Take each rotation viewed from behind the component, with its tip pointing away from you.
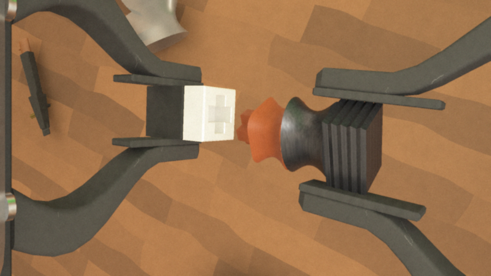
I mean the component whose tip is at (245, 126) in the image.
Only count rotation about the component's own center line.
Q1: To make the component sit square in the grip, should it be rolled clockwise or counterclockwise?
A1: clockwise
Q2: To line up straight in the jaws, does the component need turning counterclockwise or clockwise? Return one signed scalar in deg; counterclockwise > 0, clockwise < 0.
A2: -30
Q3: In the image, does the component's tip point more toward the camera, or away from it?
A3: away
